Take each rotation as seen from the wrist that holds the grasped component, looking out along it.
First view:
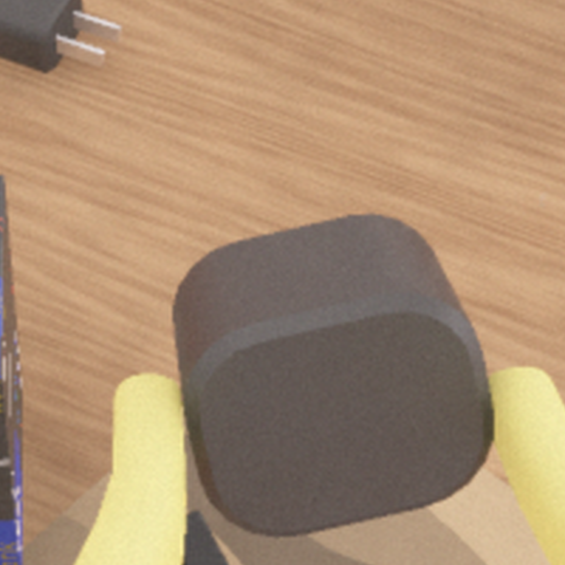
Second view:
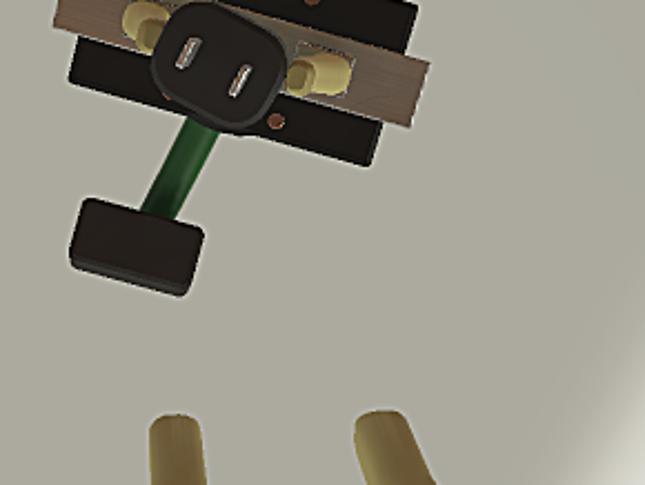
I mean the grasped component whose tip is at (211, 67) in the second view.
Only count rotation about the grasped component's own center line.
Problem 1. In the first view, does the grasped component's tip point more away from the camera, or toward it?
away
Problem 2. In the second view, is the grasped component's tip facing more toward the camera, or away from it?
toward
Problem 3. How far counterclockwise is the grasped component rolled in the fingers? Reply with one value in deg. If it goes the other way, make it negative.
+12.1
